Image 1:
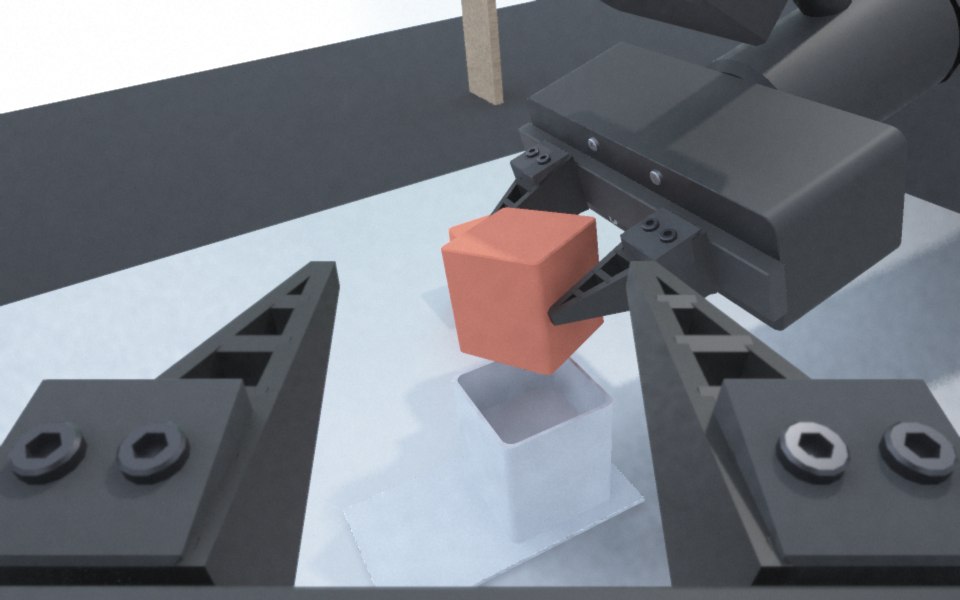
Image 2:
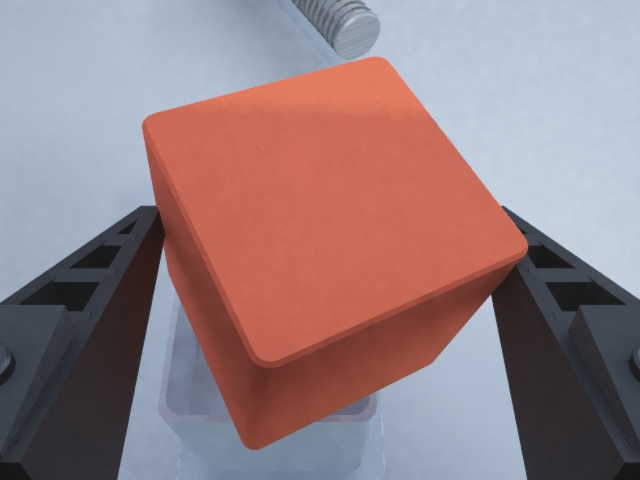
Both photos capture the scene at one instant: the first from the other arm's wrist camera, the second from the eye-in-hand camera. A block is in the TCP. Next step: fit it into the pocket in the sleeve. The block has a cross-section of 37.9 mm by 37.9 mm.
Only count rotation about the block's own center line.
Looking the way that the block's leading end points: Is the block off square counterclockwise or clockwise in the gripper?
Counterclockwise
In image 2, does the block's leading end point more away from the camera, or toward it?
Away
